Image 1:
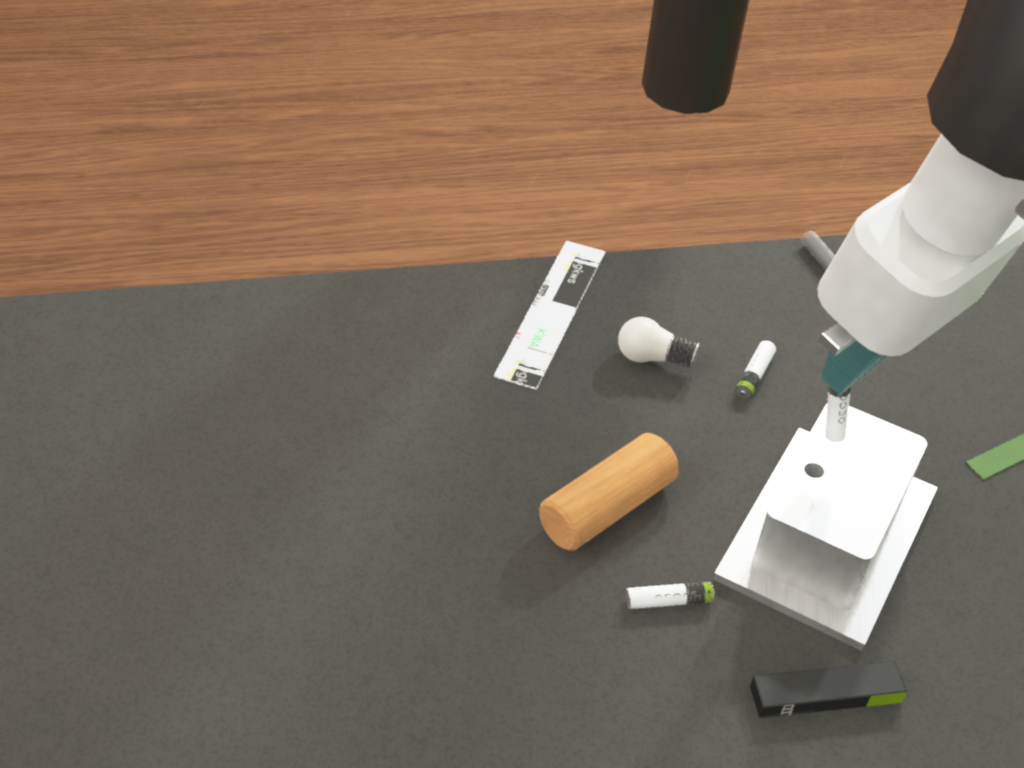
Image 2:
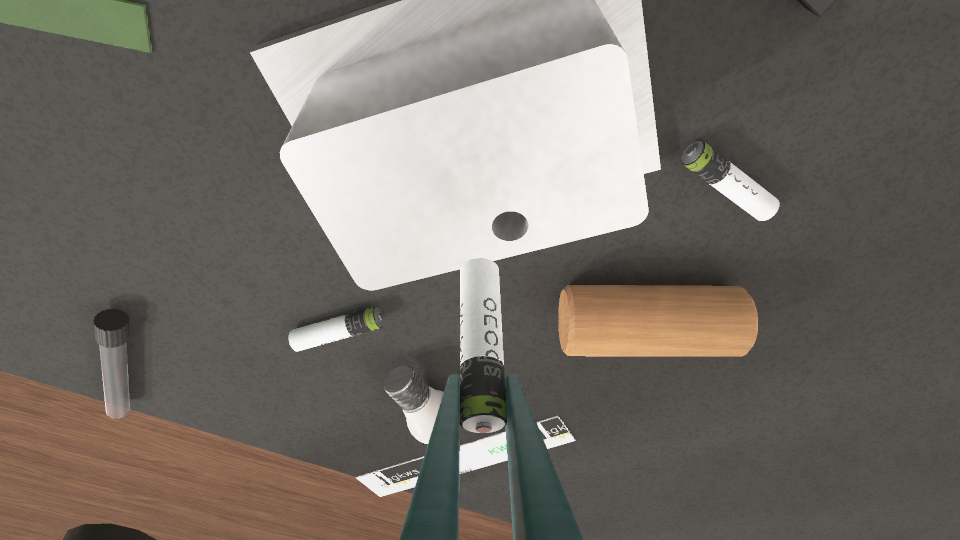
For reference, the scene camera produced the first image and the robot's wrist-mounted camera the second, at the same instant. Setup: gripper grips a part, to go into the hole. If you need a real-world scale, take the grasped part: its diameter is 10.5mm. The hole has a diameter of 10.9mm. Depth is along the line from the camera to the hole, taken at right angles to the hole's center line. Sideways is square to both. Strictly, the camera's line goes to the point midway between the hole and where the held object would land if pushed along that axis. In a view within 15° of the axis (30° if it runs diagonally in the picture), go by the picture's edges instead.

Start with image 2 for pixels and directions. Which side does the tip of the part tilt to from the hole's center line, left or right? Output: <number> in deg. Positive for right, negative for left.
0
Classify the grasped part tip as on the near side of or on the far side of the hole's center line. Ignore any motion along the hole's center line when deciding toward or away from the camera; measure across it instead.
Near side
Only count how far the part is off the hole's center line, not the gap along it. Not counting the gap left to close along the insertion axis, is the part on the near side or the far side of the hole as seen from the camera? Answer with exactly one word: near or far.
near
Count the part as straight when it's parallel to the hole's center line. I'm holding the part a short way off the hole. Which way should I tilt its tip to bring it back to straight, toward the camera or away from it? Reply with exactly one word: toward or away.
away
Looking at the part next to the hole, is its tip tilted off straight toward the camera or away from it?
Its tip is tilted off toward the camera.
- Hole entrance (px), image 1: x=814, y=470
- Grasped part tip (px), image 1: x=835, y=436
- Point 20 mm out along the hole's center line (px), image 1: x=822, y=445
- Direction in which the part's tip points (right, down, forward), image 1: [0.09, 0.78, 0.62]
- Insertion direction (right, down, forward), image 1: [-0.05, 0.69, 0.72]
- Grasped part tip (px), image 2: x=479, y=269
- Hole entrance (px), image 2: x=510, y=226
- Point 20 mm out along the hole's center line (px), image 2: x=514, y=270
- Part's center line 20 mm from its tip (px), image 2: x=481, y=332
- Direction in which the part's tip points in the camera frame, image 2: [-0.02, -0.78, 0.62]
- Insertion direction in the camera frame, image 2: [-0.02, -0.65, 0.76]
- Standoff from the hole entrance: 20.2 mm
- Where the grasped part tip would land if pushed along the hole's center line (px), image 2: x=478, y=225
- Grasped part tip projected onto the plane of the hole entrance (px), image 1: x=826, y=462
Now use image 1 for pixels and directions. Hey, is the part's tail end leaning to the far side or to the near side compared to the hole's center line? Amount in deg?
Far side, 4 degrees
